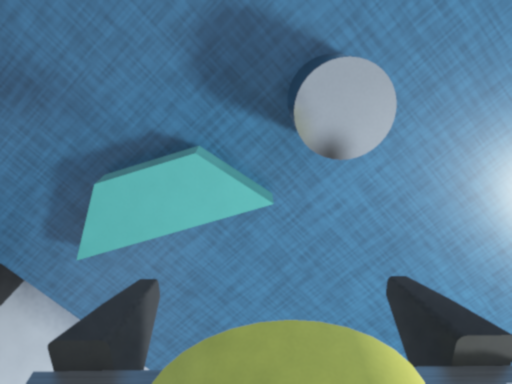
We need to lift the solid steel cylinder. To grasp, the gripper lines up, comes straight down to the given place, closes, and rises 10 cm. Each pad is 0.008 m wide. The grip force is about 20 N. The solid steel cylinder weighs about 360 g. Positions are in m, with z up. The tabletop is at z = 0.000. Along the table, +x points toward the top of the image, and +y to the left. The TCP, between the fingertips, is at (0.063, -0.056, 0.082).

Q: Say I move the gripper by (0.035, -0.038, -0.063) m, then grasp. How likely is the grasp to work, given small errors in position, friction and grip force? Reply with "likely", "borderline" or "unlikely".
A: borderline
